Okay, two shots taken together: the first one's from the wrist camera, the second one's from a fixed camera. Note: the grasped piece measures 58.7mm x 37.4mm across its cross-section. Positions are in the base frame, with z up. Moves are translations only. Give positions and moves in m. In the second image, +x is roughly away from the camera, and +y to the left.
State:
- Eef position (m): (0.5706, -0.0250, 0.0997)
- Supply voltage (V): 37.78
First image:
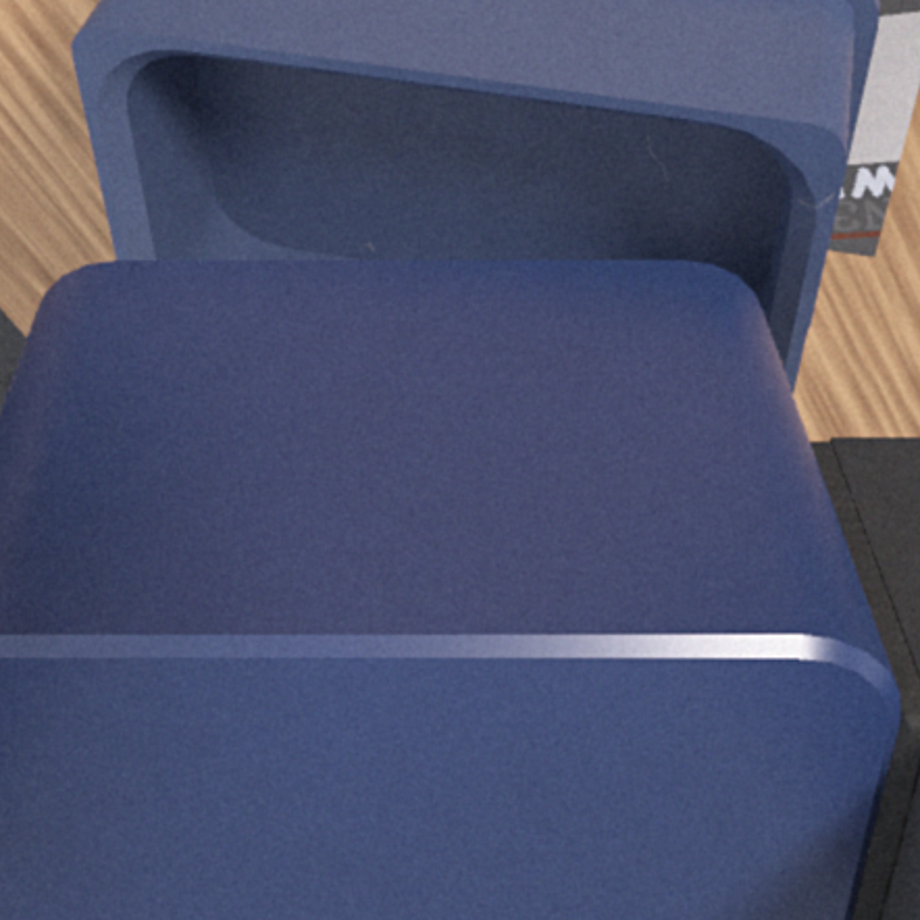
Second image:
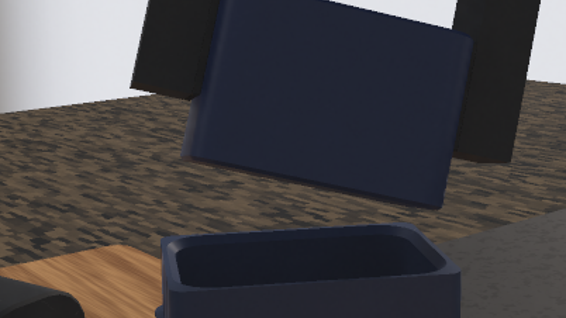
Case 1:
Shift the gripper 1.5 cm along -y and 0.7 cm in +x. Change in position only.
(0.0070, -0.0150, 0.0000)
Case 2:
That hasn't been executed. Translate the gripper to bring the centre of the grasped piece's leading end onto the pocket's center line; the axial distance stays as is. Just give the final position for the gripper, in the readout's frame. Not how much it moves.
(0.5739, -0.0240, 0.0997)
